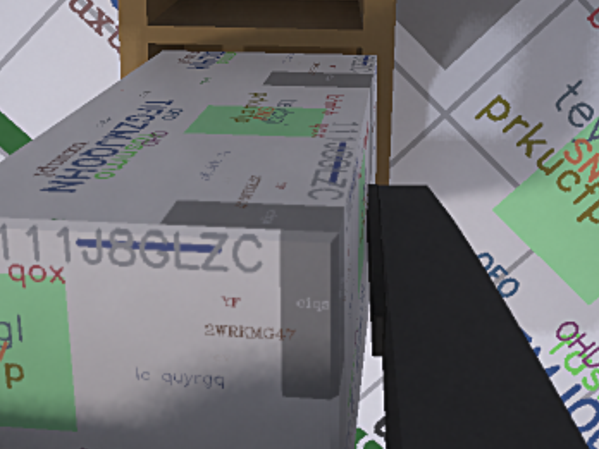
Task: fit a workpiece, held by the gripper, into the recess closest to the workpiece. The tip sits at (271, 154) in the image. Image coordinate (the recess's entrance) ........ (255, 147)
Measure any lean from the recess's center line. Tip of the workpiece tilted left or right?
Right
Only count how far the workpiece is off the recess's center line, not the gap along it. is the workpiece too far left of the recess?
no
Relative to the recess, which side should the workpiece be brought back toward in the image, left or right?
Left
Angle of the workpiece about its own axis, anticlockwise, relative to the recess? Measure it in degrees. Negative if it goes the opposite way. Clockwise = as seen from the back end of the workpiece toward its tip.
1.2
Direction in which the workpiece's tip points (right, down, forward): [0.10, -0.22, 0.97]
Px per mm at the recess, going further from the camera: 4.8
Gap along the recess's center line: 3.7 mm
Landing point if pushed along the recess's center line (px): (272, 147)
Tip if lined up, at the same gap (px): (253, 153)
